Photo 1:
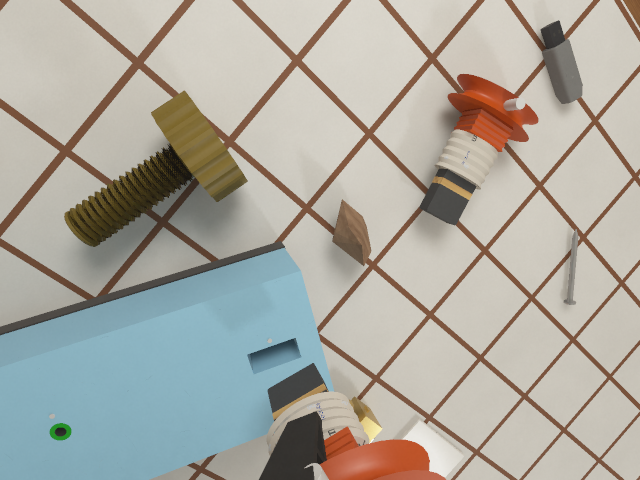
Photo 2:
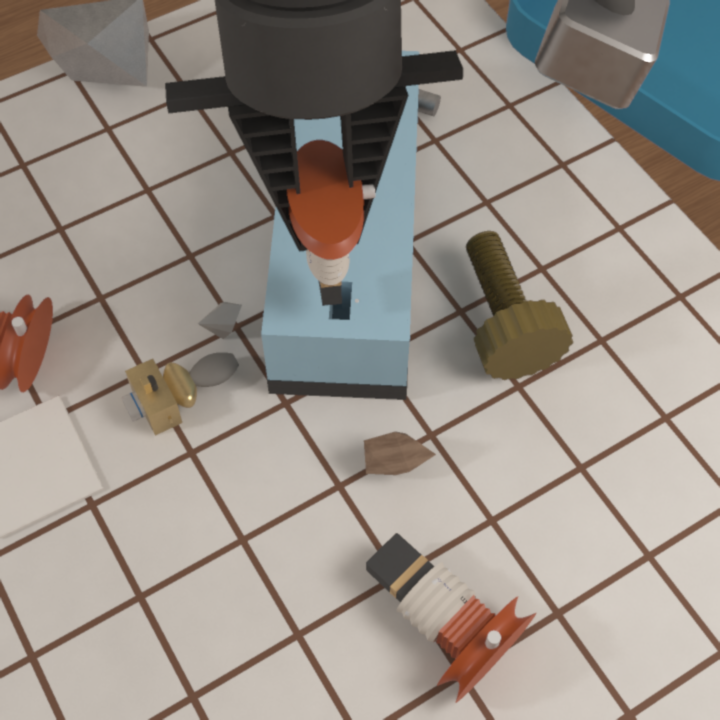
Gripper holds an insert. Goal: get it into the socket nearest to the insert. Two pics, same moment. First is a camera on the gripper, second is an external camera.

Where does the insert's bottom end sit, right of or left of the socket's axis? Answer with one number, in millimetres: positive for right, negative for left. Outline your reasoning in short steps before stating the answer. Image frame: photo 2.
Tip at (329, 287), socket at (340, 300)
Gap along the axis ≈ 18.3 mm
Pushed straight in, it lands at (329, 308)
Its miss has a component of 10.9 px left
Scale that way ≈ 2.06 px/mm
Offset = 10.9 / 2.06 = 5.3 mm
Answer: -5.3

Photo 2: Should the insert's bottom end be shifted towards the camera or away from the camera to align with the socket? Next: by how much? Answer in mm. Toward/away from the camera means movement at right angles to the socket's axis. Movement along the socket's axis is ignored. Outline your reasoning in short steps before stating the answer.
Photo 2: tip at (329, 287), socket at (340, 300)
Photo 1: tip at (295, 383), socket at (274, 356)
Let g be the gap along the axis, d the offset away from photo 2's camera, and s the offset to the right in photo 2
s ≈ -5.3 mm
In photo 2 it looks 6.4 mm out along the axis: 0.55 g + 0.84 d + 0.01 s = 6.4
In photo 1 it looks 4.8 mm across the axis (right is positive): -0.99 d - 0.11 s = 4.8
Solving: g = 18.2 mm, d = -4.3 mm
Answer: Away, 4.3 mm

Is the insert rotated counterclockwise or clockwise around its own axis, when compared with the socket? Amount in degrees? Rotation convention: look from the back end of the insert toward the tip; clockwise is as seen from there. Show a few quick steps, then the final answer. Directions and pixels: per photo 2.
Across its tip, its midline runs from (319, 288) to (338, 285)
Matched to the socket, that would run from (319, 286) to (338, 287)
So it's rolled about 12° counterclockwise
Answer: Counterclockwise, 12°

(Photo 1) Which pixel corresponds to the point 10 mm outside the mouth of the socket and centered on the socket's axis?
(278, 367)

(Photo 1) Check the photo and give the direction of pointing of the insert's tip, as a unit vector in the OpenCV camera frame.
[-0.24, -0.22, 0.95]

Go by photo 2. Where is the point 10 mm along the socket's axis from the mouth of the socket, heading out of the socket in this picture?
(340, 288)

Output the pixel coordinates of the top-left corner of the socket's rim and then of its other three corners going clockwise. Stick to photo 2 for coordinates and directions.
(331, 281), (352, 281), (349, 320), (328, 319)

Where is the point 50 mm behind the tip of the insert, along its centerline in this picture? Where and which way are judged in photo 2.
(326, 222)

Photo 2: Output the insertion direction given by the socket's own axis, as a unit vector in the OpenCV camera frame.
[-0.01, 0.51, 0.86]

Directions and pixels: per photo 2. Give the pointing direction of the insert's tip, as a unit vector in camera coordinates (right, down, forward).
[-0.01, 0.51, 0.86]

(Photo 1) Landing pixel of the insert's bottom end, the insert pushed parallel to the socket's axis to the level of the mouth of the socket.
(287, 361)
